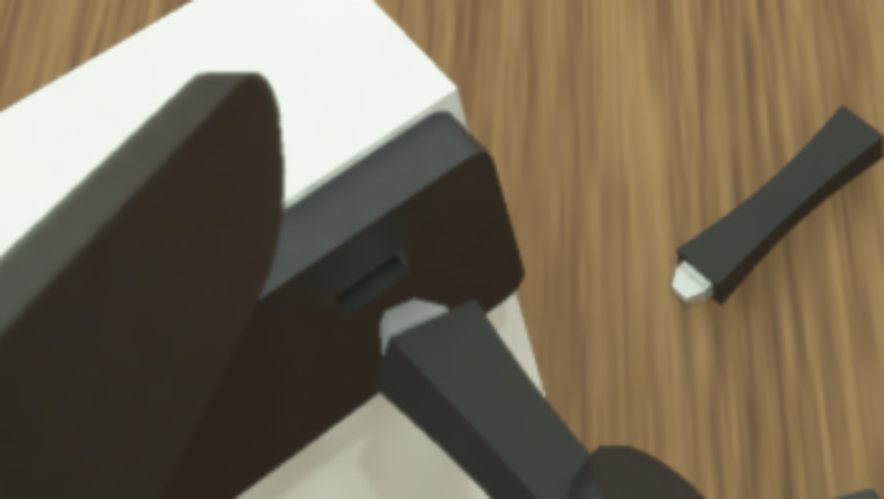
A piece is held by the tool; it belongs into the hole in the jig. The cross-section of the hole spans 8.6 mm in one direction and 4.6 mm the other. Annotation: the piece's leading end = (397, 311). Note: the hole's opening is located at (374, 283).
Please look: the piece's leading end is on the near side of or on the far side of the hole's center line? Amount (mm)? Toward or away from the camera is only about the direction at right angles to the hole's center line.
3 mm to the far side
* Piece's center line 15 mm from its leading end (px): (478, 404)
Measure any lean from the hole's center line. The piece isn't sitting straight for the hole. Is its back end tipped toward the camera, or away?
Away
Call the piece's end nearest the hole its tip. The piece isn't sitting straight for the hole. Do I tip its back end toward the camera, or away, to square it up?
Toward
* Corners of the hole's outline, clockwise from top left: (336, 295), (402, 249), (410, 272), (345, 318)
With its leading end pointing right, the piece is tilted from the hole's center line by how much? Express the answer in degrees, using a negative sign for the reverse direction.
-1.3
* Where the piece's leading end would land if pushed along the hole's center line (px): (383, 294)
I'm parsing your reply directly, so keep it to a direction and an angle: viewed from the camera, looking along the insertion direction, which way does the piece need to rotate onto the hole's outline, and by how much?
counterclockwise 26.8°
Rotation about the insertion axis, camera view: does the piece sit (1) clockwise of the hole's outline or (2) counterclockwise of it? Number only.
1
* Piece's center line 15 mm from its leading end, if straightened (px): (472, 401)
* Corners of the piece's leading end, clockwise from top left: (384, 311), (414, 299), (410, 311), (380, 324)
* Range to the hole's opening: 21.2 cm
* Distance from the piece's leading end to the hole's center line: 3 mm
